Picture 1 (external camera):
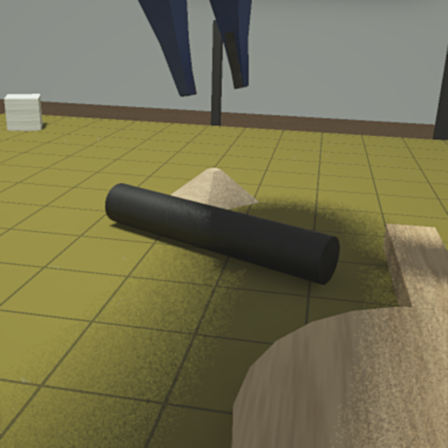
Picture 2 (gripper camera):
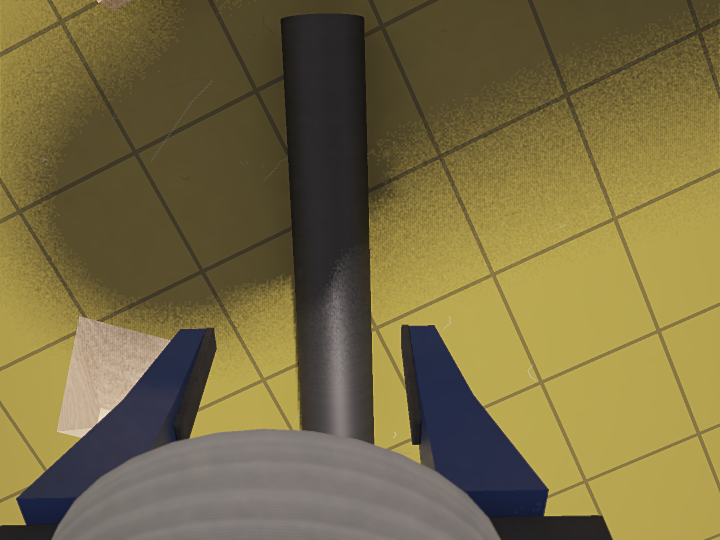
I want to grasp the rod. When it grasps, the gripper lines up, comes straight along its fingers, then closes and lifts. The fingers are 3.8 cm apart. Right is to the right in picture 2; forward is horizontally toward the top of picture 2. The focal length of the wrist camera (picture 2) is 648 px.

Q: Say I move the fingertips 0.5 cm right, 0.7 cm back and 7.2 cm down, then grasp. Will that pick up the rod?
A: Yes
